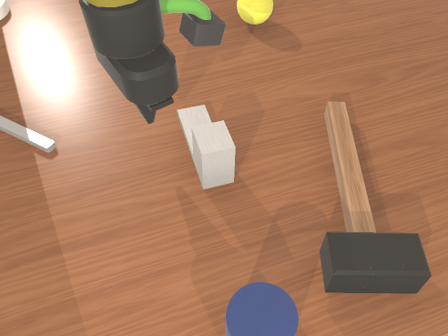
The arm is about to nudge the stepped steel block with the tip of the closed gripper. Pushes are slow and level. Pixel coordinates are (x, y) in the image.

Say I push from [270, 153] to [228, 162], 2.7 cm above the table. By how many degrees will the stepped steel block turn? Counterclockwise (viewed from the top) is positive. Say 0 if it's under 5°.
-17

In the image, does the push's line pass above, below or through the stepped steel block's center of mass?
Below it
